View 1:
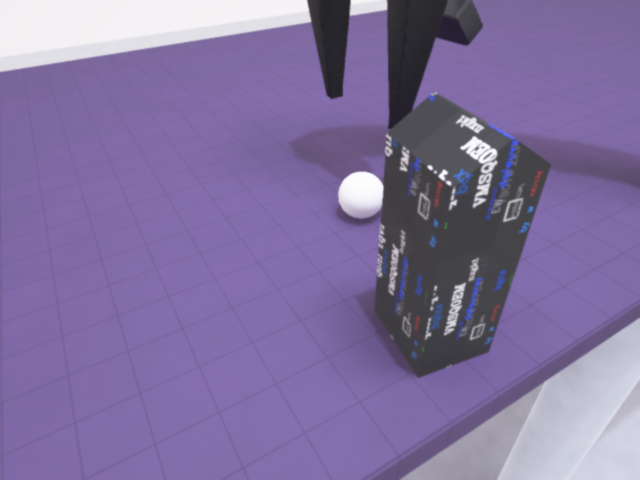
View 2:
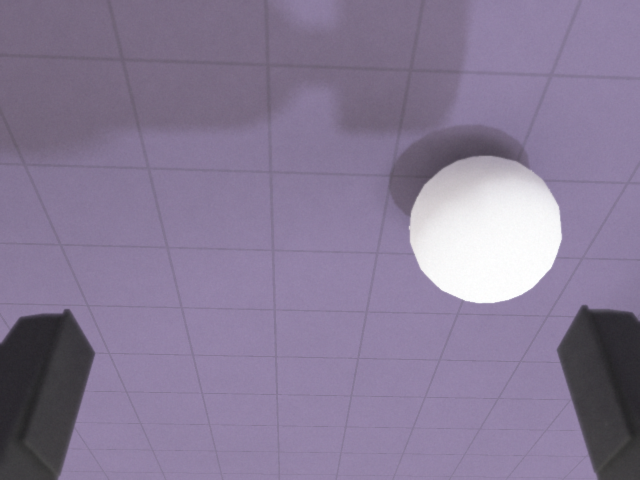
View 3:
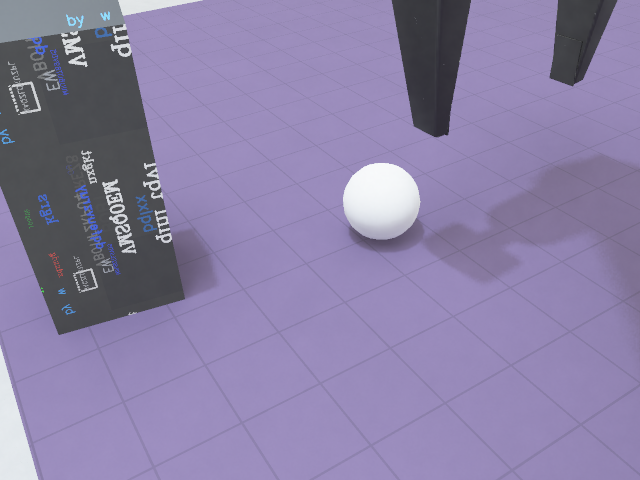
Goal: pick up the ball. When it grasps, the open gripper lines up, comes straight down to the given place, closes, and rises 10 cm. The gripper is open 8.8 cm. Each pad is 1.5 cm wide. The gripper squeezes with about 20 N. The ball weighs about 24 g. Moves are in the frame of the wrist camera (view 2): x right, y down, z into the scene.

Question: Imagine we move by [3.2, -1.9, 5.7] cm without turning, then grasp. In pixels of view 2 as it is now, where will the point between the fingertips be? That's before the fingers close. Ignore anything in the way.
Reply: [437, 229]

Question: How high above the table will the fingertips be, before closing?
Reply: 2.6 cm

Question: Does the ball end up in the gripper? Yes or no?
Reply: Yes

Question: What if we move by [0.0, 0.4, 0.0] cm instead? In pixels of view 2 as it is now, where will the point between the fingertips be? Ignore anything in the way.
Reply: [325, 349]

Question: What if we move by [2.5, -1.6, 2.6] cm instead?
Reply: [436, 240]

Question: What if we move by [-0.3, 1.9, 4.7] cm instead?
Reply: [310, 373]

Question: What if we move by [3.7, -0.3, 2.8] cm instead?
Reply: [486, 295]
